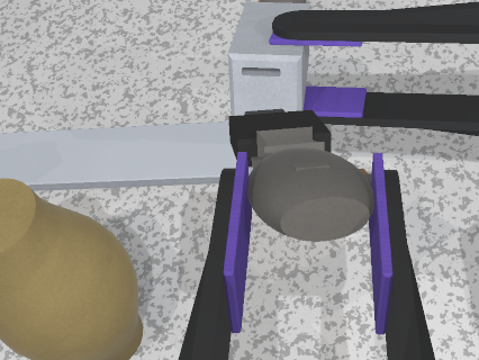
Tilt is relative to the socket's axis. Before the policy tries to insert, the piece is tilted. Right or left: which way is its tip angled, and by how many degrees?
Left, 11 degrees
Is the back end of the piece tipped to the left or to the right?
right
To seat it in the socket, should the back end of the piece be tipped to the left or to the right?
left
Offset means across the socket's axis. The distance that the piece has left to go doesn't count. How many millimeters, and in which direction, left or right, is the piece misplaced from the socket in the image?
3.9 mm, right
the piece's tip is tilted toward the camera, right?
no
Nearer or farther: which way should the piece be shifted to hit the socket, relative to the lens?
Farther
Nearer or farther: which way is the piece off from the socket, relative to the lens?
Nearer
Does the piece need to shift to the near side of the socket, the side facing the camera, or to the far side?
far
